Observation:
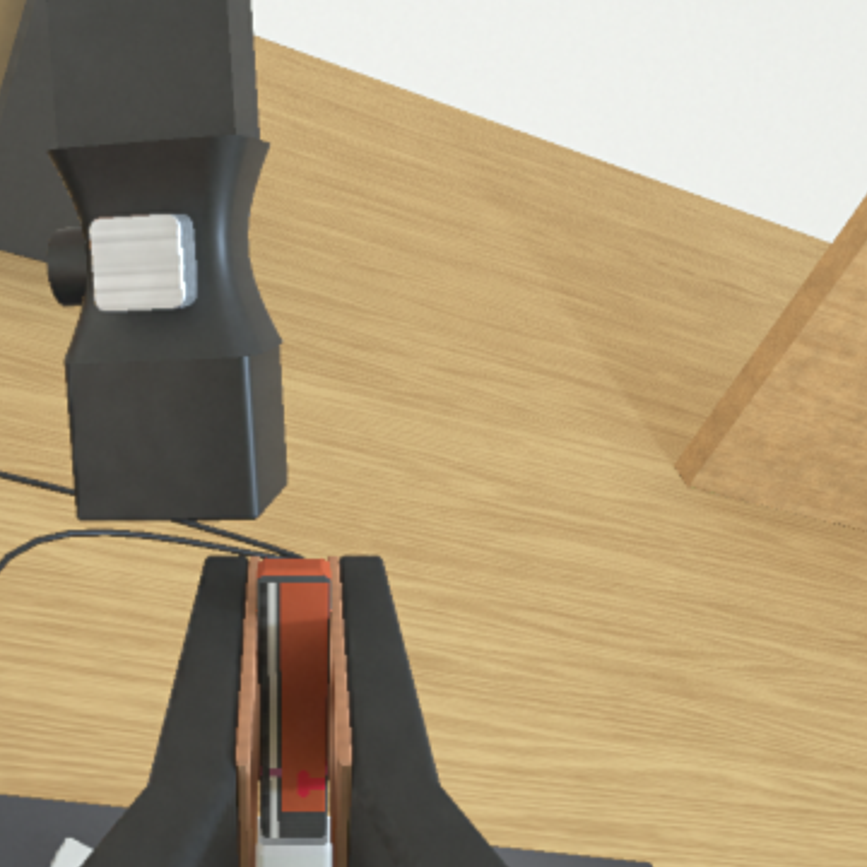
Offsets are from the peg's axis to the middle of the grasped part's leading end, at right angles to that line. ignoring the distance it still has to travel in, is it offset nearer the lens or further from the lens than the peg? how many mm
further from the lens, 5.5 mm
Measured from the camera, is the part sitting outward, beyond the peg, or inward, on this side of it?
Outward
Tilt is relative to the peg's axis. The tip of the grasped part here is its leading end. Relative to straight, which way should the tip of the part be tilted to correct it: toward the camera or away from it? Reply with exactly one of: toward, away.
away
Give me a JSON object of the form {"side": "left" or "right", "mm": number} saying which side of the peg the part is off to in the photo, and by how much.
{"side": "left", "mm": 9.0}
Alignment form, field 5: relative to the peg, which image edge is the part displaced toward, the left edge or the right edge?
Left edge
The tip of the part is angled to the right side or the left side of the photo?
It is angled to the right side.
